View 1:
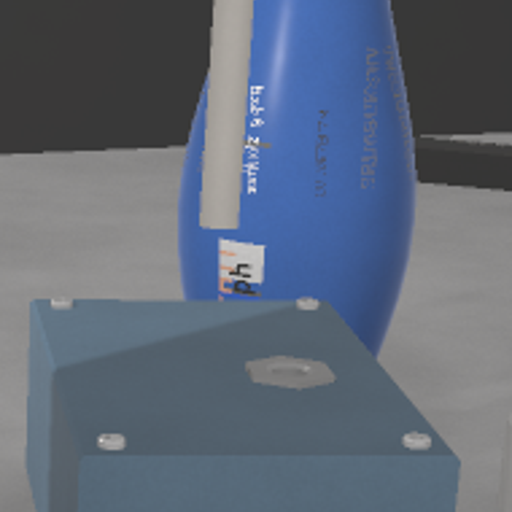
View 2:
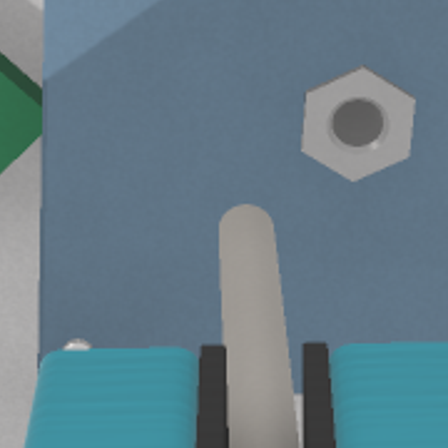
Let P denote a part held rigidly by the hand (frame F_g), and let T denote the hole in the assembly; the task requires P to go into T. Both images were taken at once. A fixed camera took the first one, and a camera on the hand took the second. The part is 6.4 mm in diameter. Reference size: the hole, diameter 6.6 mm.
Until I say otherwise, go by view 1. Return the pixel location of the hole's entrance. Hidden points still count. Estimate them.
(289, 369)

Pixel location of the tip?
(218, 226)

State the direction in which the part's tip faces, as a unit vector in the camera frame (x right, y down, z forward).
[-0.04, 0.97, 0.26]

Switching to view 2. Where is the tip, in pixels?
(246, 230)

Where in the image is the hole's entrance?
(358, 125)

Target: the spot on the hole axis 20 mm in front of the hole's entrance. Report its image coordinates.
(368, 196)

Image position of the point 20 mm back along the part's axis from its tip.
(252, 305)

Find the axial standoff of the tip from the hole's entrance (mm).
25

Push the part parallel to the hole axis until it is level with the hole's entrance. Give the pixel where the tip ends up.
(246, 137)

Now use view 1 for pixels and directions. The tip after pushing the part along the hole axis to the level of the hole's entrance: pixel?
(209, 373)

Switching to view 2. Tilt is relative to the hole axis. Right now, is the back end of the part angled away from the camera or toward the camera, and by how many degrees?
Toward the camera, 5 degrees

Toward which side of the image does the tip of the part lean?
Left

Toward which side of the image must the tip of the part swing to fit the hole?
Right

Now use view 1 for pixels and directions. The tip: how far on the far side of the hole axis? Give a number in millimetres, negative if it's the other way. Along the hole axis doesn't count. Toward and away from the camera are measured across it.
-5

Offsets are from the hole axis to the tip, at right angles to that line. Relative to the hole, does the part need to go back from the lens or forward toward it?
Back from the lens, 5 mm.
